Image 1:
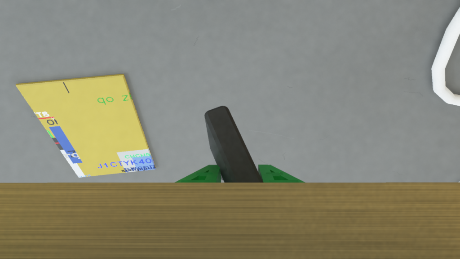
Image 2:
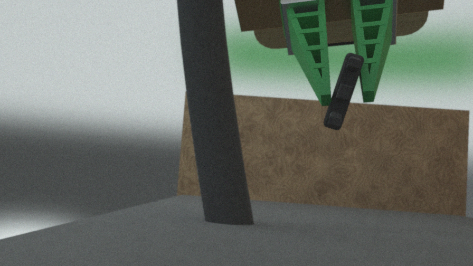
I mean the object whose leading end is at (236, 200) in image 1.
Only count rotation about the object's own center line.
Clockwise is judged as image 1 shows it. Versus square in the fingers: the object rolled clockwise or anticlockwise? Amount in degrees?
22.6° anticlockwise
